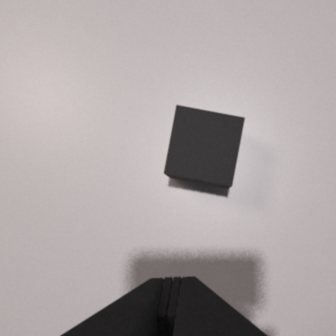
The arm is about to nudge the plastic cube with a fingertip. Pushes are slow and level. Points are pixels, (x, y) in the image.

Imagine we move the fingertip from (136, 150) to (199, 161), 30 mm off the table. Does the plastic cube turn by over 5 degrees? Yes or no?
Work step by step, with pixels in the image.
In the image, it goes mostly right.
The center of mass is at (204, 150).
The push's line passes below the center of mass.
Pushing right, below the center of mass, turns it counterclockwise.
Answer: Yes
